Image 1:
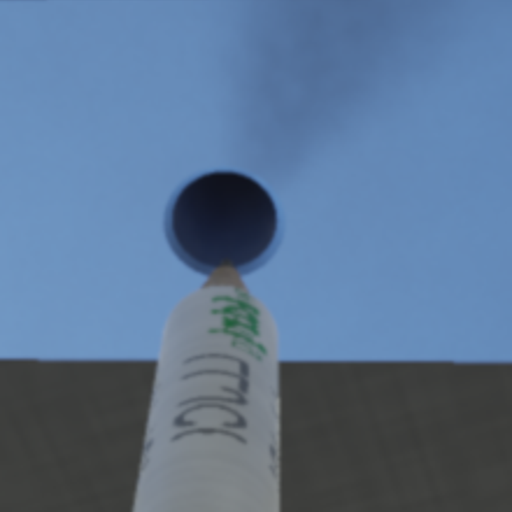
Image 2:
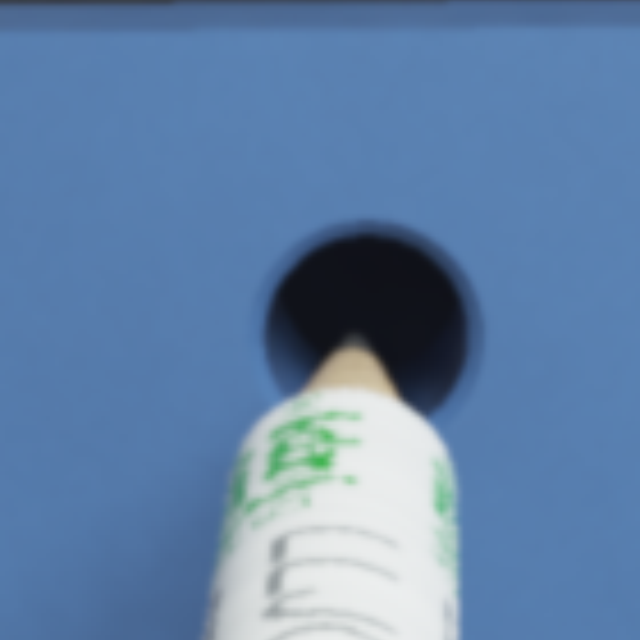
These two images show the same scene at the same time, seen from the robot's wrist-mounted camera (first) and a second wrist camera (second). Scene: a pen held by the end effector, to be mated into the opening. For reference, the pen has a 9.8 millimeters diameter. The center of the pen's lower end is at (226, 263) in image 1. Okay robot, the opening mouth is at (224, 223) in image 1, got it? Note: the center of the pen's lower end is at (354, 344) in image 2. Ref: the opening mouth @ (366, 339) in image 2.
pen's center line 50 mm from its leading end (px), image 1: (209, 473)
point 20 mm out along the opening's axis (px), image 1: (216, 320)
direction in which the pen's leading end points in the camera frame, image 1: [0.05, -0.43, 0.90]
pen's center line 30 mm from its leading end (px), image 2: (336, 564)
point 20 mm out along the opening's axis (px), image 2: (361, 401)
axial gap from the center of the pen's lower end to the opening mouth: 7 mm
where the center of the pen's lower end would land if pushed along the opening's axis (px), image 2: (356, 324)
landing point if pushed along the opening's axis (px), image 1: (229, 230)
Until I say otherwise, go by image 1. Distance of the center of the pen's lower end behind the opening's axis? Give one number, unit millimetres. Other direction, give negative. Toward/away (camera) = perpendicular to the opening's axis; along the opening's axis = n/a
1
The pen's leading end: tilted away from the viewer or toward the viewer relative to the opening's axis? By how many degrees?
away, 9.2°
